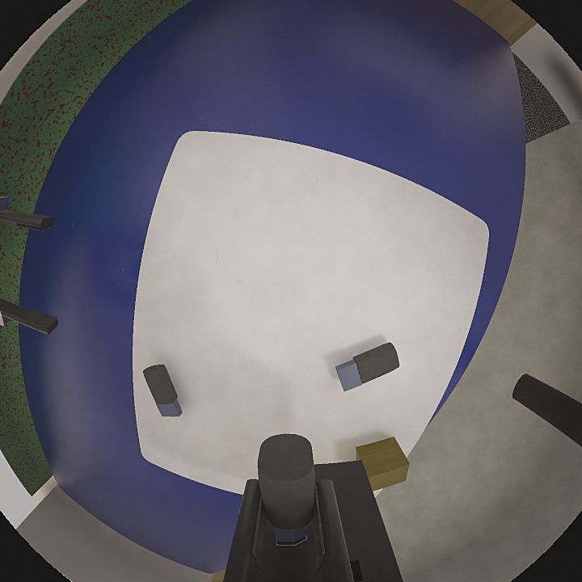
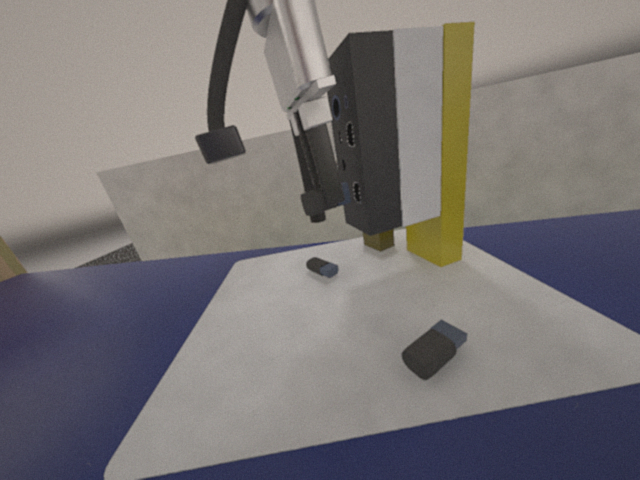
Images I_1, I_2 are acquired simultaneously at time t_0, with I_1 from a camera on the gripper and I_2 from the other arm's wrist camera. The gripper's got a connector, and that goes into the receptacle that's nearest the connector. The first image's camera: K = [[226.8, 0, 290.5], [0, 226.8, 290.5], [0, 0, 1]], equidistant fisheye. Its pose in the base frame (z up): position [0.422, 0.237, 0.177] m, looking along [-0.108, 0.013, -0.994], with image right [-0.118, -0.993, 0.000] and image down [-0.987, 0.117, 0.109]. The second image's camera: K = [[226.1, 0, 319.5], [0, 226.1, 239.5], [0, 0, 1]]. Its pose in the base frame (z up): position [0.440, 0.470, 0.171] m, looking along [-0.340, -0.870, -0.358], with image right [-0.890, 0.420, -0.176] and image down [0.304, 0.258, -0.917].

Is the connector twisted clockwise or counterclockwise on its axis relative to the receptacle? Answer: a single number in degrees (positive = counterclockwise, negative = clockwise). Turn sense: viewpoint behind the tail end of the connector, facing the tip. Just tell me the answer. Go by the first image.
0
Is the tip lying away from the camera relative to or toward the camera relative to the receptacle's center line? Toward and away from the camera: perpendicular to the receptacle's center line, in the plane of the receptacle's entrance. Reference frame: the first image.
Toward
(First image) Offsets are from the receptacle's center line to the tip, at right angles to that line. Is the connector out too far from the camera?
No
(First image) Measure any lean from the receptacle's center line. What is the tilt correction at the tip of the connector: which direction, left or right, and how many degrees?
Left, 2°
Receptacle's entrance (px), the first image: [291, 526]
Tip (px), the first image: [291, 522]
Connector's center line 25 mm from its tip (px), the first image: [289, 496]
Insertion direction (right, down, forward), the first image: [0.00, 0.99, 0.11]
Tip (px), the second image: [346, 192]
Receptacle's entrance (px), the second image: [356, 192]
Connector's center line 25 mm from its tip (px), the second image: [326, 198]
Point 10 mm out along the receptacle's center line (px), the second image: [348, 194]
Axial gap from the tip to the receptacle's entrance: 12.0 mm
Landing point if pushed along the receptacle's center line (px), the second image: [356, 189]
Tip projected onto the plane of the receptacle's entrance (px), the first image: [291, 531]
